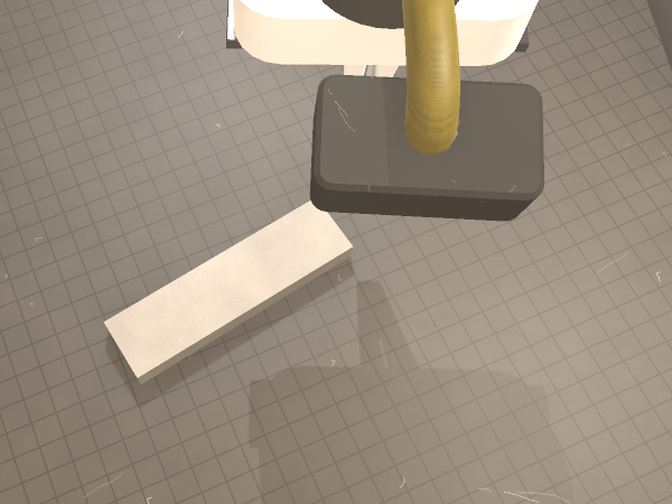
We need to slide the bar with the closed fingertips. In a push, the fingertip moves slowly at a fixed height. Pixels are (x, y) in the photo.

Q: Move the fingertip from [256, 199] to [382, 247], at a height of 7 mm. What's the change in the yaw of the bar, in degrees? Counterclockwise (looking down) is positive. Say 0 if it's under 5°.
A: -23
